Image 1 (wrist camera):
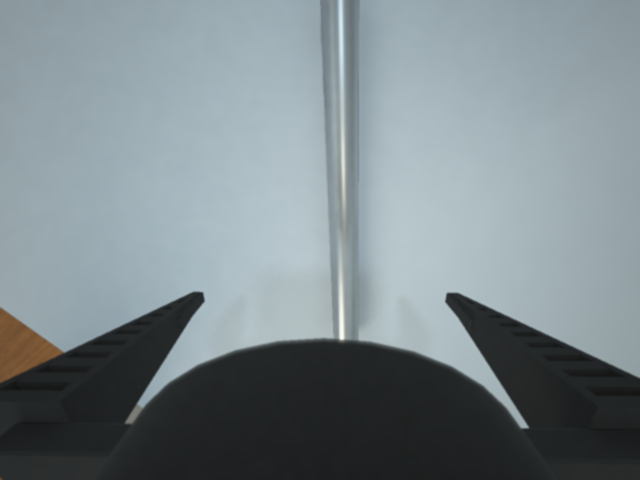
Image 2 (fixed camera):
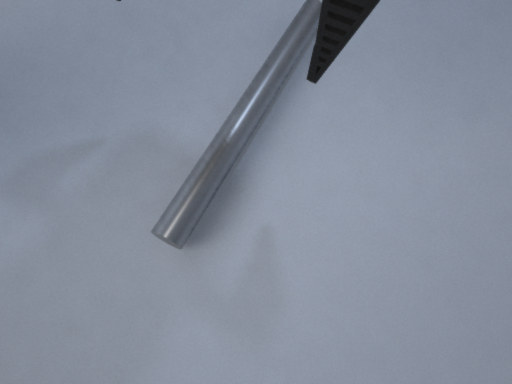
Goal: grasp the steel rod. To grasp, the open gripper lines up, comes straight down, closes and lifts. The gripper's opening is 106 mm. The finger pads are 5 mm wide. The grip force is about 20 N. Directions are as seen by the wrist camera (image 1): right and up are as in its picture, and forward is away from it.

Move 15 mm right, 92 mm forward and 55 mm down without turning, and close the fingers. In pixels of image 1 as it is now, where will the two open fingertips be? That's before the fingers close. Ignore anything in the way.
(276, 335) and (404, 336)

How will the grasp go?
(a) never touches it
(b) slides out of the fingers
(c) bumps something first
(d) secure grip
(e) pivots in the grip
e
